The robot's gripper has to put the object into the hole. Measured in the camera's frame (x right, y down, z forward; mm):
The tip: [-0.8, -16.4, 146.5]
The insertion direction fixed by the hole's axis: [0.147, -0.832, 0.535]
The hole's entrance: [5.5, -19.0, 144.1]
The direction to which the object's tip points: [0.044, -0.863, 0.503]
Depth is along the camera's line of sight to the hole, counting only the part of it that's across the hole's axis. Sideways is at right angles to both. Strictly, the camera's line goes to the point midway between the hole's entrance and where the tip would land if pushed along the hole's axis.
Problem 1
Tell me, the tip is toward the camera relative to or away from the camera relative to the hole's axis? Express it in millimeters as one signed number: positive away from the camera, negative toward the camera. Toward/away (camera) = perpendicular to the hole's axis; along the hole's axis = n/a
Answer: 4.1
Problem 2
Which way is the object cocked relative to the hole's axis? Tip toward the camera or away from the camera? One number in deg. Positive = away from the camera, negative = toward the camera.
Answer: -2
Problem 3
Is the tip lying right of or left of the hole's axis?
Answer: Left
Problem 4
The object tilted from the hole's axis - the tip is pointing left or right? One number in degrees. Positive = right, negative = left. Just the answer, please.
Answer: -6
